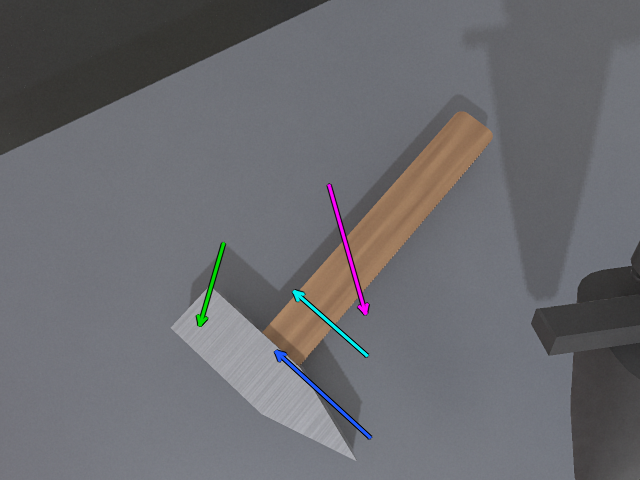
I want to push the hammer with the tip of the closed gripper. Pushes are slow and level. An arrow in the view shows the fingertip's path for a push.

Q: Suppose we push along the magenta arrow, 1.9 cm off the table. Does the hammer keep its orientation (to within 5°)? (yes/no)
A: no
